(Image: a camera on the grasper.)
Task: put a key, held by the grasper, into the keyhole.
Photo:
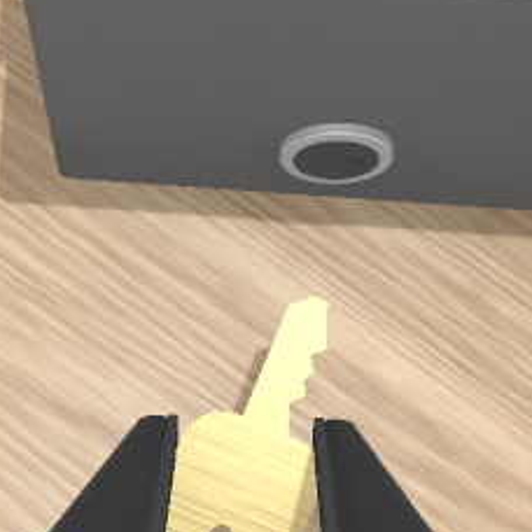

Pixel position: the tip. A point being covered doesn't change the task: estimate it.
(320, 300)
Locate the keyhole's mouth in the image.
(336, 160)
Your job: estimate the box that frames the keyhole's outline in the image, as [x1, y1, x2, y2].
[307, 154, 365, 166]
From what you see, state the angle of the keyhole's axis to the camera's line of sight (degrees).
65
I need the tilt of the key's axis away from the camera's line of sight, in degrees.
82
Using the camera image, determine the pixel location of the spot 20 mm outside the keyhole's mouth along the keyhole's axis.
(333, 271)
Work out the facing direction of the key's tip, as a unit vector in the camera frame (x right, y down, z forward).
[0.38, -0.92, -0.03]
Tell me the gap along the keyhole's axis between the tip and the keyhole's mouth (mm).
25
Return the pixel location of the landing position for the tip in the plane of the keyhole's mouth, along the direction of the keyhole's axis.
(323, 161)
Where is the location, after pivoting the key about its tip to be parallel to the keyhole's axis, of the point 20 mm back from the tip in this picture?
(317, 415)
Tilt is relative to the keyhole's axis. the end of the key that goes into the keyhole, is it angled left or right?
right
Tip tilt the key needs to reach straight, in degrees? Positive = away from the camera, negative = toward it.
+8°
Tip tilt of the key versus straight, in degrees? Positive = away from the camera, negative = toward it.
-8°
